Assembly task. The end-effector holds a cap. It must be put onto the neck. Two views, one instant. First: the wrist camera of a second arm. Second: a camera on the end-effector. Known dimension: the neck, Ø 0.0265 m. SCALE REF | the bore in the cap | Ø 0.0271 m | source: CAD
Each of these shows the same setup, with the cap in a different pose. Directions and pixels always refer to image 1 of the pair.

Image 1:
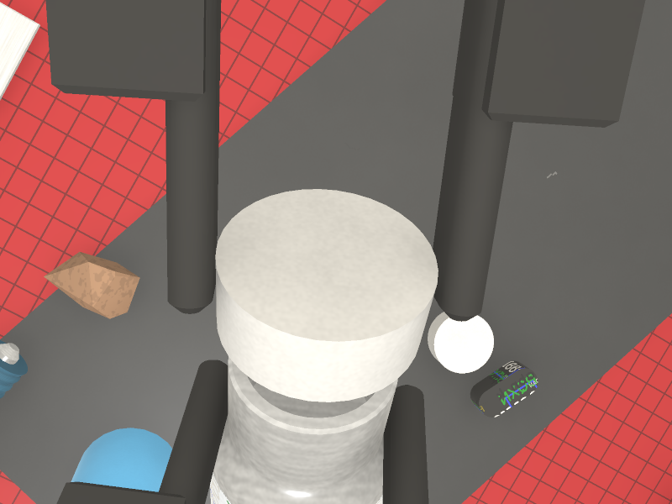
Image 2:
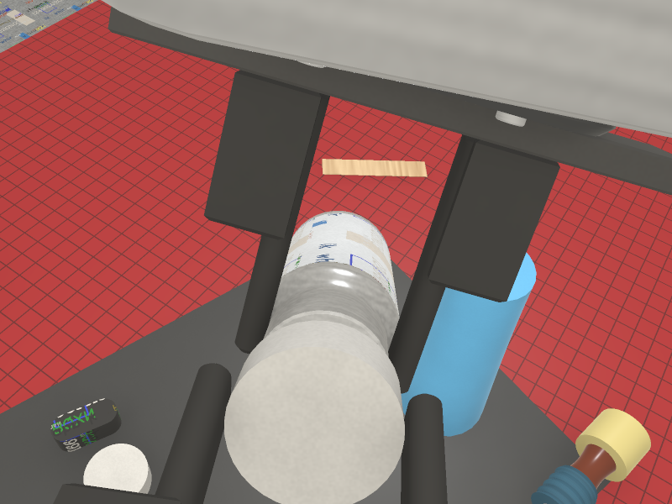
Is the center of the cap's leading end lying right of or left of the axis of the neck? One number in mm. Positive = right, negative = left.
0.0
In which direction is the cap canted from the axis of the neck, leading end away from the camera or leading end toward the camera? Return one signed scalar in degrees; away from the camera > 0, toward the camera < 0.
0.0
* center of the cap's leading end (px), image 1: (319, 318)
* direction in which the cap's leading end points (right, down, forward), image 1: [-0.11, 0.74, 0.66]

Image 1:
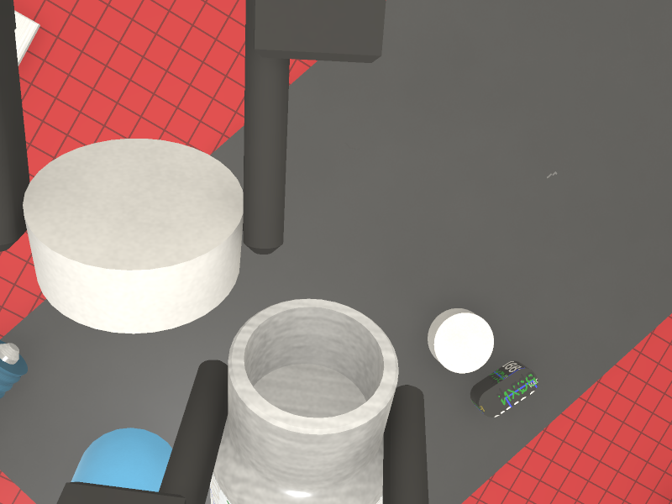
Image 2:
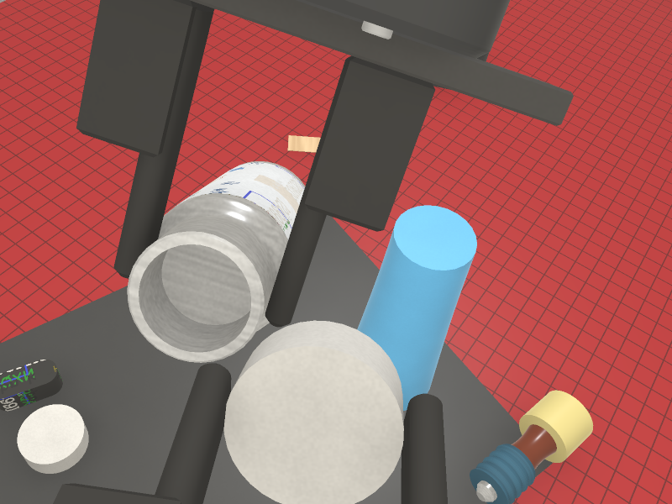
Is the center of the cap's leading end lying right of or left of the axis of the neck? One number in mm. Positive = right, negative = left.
-26.2
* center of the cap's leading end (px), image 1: (141, 260)
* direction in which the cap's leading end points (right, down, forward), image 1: [-0.15, 0.74, 0.66]

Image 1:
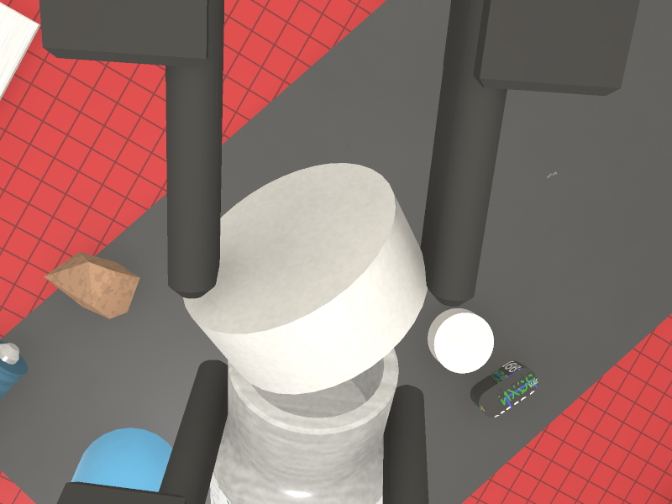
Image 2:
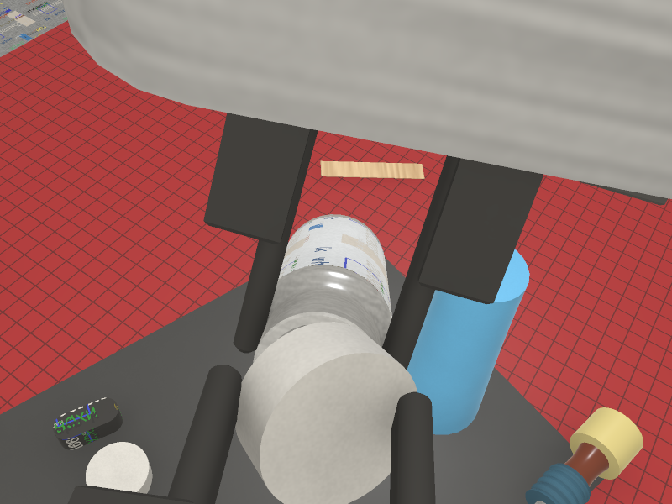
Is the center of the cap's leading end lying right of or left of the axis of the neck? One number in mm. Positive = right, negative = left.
0.5
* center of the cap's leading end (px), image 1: (325, 302)
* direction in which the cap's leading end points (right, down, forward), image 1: [0.41, 0.69, 0.60]

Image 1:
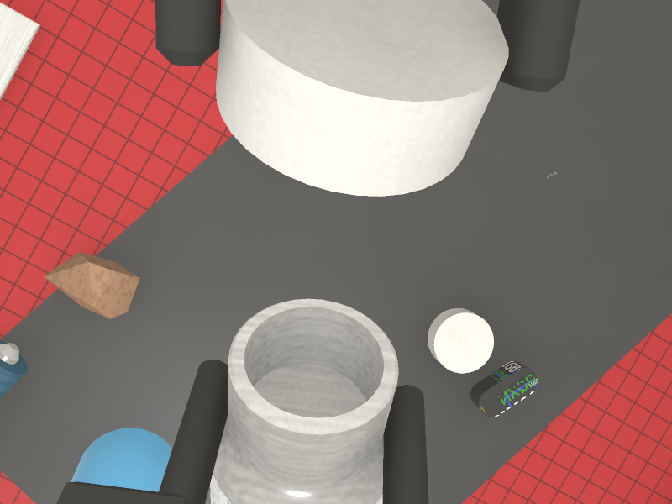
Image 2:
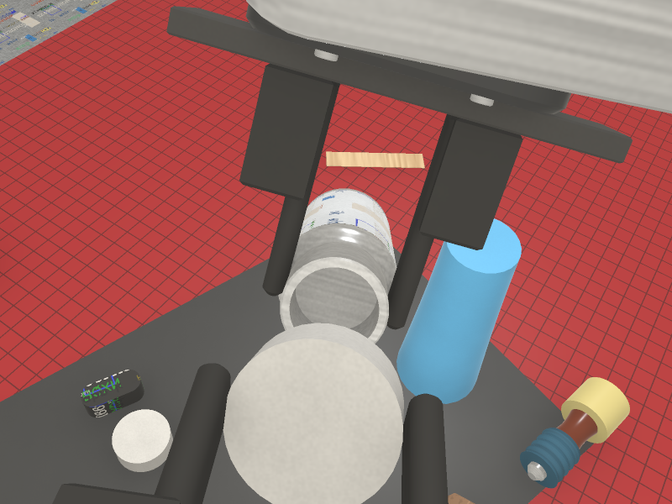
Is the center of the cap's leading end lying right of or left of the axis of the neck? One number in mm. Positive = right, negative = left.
-0.3
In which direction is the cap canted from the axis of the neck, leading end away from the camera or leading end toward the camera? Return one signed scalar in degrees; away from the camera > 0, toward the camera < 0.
6.7
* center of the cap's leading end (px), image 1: (345, 106)
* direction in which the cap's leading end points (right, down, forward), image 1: [-0.20, 0.64, 0.74]

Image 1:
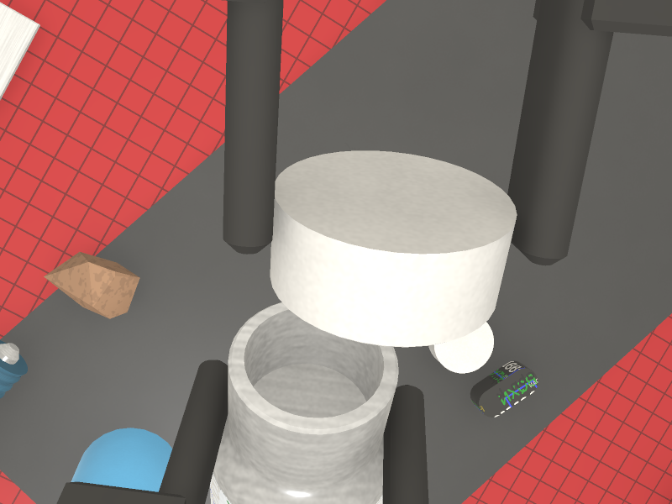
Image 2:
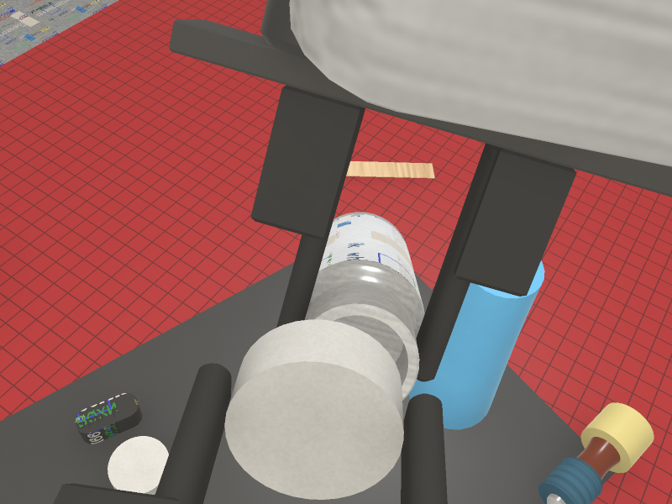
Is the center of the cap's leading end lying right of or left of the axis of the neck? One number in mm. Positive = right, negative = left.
7.7
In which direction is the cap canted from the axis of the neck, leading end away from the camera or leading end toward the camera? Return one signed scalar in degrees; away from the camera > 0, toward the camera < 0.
-12.3
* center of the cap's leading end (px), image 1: (383, 279)
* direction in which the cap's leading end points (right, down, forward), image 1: [-0.08, 0.87, 0.49]
